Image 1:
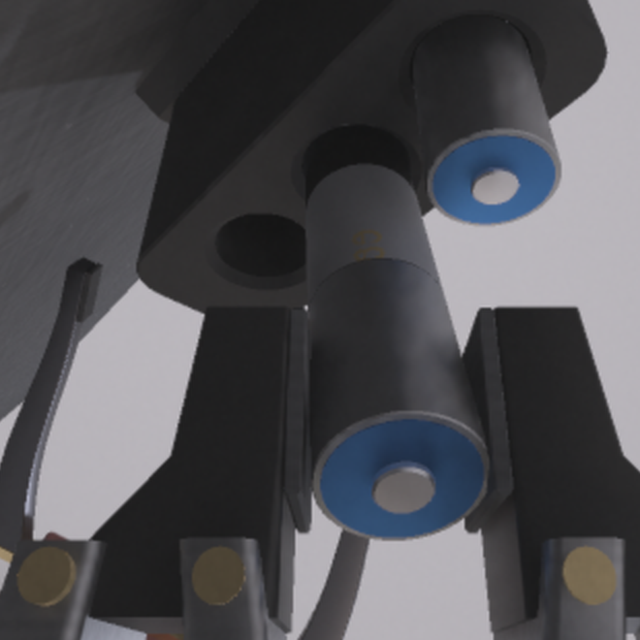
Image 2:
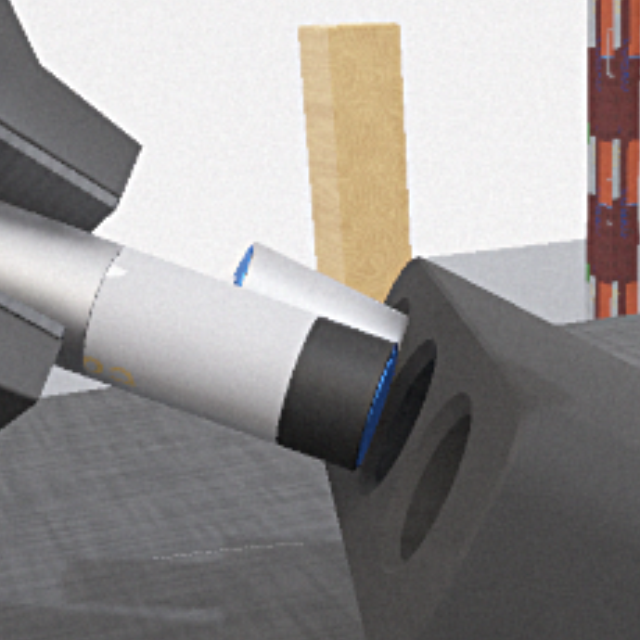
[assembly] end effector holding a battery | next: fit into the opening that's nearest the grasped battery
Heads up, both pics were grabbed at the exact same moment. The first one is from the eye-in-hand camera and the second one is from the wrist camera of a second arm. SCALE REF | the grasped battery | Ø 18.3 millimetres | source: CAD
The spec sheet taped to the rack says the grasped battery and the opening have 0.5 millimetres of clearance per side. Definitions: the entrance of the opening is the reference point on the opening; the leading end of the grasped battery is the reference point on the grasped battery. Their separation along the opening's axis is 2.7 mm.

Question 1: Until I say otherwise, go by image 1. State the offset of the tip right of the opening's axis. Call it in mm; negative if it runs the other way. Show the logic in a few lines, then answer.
Tip at (357, 183), opening at (356, 173)
Gap along the axis ≈ 2.7 mm
Pushed straight in, it lands at (357, 172)
Its miss has a component of 1.3 px right
Scale that way ≈ 5.68 px/mm
Offset = 1.3 / 5.68 = 0.2 mm
Final answer: 0.2
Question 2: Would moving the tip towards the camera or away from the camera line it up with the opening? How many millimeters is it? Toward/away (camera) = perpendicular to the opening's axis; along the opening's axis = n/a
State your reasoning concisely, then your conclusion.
Image 1: tip at (357, 183), opening at (356, 173)
Image 2: tip at (377, 408), opening at (396, 417)
Let g be the gap along the axis, d the offset away from image 1's camera, and s the offset to the right in image 1
s ≈ 0.2 mm
In image 1 it looks 1.6 mm out along the axis: 0.69 g + 0.72 d = 1.6
In image 2 it looks 2.7 mm out along the axis: 0.97 g - 0.19 d + 0.11 s = 2.7
Solving: g = 2.7 mm, d = -0.4 mm
Final answer: 0.4 mm away
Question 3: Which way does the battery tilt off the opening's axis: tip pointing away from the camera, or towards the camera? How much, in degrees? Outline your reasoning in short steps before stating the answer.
If it were straight, the battery would be seen about 45° from end-on
It's seen about 28° from end-on
Its rear end leans 45 - 28 = 17° towards the camera, so its tip points away from the camera
Final answer: 17° away
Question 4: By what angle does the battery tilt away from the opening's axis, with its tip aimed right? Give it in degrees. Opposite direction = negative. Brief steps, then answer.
Tip at (357, 183)
50 mm back along its center line: (387, 379)
If it were straight, that would be at (364, 456)
The difference has a component of 23.3 px right
At about 8.17 px/mm, that's 23.3 / 8.17 = 2.9 mm
Its rear end leans asin(2.9 / 50) = 3° that way, so its tip points left
Final answer: -3
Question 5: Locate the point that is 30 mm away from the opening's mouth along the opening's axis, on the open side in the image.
(359, 313)
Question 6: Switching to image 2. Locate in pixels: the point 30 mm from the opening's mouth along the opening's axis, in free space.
(189, 320)
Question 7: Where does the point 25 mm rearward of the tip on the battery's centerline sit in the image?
(202, 346)
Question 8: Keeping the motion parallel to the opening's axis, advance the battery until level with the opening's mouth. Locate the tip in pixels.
(395, 416)
